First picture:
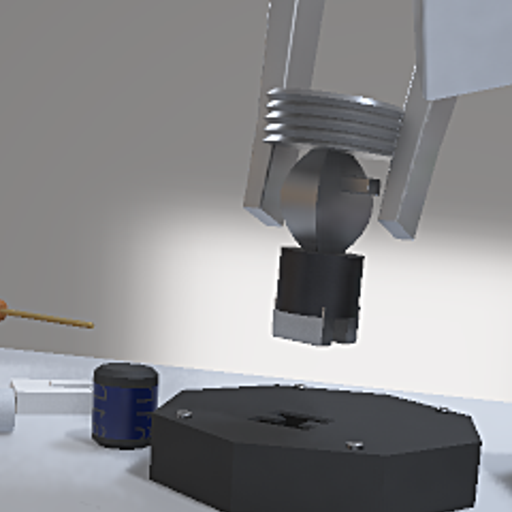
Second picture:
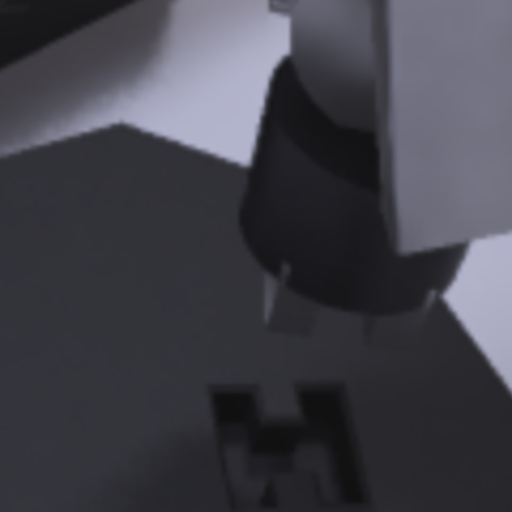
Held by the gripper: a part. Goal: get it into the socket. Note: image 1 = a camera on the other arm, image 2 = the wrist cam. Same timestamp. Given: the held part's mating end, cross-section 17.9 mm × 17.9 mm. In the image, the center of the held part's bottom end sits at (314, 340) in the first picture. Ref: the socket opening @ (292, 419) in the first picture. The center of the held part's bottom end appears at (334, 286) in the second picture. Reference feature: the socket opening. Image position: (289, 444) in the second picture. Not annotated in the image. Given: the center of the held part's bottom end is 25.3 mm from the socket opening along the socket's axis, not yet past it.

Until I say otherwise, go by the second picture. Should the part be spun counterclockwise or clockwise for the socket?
Counterclockwise

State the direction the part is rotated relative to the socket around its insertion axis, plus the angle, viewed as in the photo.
clockwise, 10°

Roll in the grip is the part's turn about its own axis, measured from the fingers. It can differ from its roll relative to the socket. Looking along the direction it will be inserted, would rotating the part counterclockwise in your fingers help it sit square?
Yes

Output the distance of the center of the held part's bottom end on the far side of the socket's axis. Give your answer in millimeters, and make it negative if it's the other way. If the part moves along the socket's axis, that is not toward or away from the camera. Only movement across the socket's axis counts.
+6.4

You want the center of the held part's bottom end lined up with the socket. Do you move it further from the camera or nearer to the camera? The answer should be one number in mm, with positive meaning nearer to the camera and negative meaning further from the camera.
+6.4
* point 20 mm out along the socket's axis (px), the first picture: (296, 354)
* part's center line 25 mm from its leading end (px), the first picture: (322, 254)
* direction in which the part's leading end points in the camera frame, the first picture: [-0.13, 0.97, 0.22]
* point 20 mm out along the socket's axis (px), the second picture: (321, 355)
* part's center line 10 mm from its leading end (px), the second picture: (354, 227)
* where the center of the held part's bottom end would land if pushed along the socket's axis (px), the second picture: (293, 405)
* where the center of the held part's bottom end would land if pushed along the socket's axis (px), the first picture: (308, 423)
